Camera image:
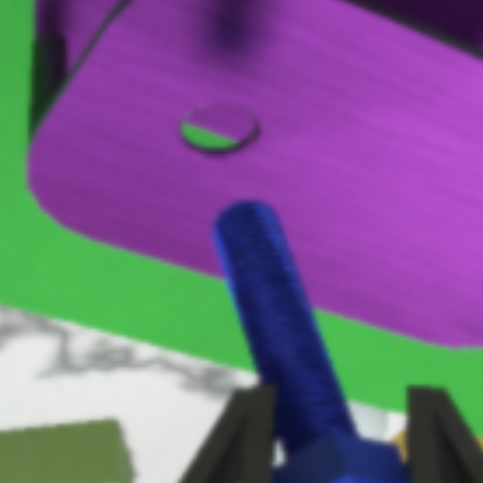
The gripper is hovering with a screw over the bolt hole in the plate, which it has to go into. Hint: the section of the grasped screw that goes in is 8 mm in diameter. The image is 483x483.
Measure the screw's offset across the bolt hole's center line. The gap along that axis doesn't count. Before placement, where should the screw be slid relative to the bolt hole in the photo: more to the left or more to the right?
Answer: It should be slid more to the left.
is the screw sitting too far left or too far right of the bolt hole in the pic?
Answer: too far right
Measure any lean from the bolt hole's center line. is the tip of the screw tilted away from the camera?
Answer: yes
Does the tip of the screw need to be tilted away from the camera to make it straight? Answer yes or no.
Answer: no
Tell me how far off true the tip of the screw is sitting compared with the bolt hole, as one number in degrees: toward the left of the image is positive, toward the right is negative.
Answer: 9°
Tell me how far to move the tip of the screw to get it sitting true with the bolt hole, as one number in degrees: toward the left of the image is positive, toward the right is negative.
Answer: -9°
